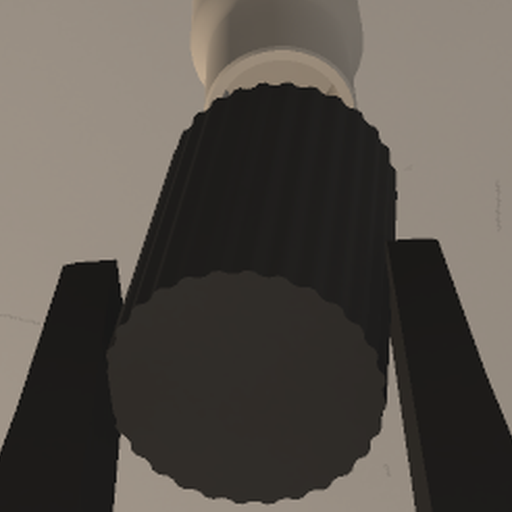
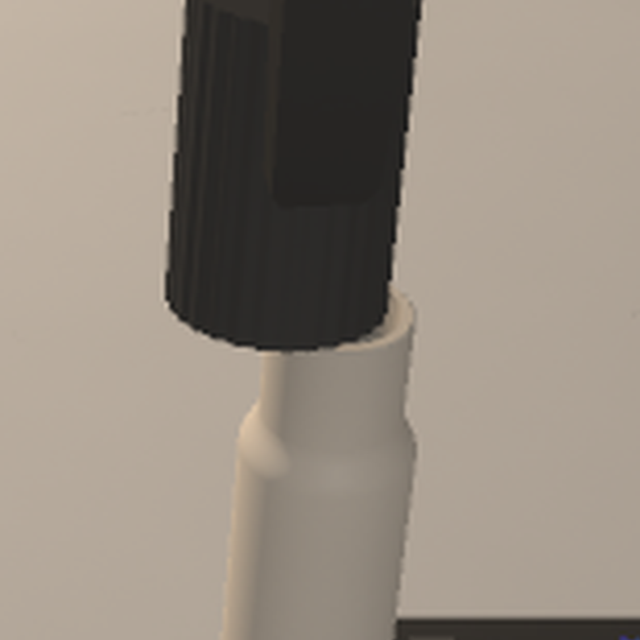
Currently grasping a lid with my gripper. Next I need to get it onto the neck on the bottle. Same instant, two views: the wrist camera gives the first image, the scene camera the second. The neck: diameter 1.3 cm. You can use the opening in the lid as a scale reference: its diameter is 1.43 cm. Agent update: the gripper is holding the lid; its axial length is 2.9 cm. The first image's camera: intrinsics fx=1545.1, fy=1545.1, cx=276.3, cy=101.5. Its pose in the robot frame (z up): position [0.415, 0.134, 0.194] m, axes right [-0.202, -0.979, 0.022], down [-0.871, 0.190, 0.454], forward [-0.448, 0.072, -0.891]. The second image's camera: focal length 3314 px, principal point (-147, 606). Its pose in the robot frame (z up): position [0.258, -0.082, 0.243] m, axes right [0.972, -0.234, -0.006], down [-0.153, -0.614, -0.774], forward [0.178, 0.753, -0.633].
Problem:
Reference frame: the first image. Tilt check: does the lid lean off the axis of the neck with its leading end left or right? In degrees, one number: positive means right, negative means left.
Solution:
7

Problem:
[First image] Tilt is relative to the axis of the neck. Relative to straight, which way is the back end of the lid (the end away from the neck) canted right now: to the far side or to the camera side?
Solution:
Camera side

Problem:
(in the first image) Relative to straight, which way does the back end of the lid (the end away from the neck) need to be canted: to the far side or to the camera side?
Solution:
Far side

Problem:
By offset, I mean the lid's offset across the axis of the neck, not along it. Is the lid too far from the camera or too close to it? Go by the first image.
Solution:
Too far from the camera, by 5.9 mm.

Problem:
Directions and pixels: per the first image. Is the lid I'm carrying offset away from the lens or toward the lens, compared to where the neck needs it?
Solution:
It's offset away from the lens.
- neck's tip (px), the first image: (281, 117)
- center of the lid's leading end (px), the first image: (283, 185)
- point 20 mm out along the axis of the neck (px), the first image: (287, 244)
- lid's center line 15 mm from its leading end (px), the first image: (265, 279)
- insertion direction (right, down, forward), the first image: [-0.02, -0.45, 0.89]
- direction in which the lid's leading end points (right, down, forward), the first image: [0.09, -0.43, 0.90]
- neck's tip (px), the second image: (341, 309)
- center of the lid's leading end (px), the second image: (275, 300)
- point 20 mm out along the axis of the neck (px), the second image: (362, 111)
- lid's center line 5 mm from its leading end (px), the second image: (280, 248)
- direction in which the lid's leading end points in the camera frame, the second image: [-0.01, 0.84, 0.54]
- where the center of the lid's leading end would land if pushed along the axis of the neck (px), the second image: (274, 312)
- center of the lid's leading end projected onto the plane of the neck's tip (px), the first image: (282, 177)
